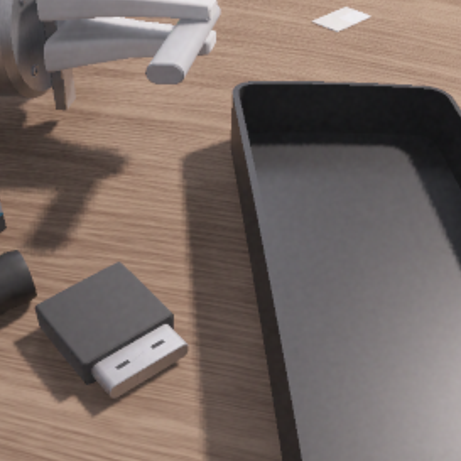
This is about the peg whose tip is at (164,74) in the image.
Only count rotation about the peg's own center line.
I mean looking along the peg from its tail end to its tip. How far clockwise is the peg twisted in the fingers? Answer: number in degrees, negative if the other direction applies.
5

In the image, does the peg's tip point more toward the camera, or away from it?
toward
